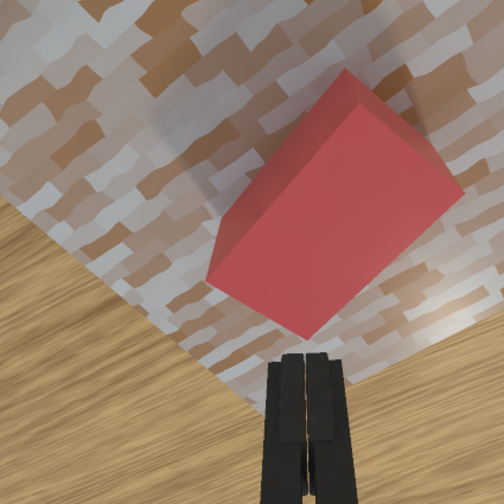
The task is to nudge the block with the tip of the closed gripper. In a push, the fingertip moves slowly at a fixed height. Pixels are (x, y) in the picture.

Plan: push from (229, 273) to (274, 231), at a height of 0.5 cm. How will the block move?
It slides along with almost no turn.
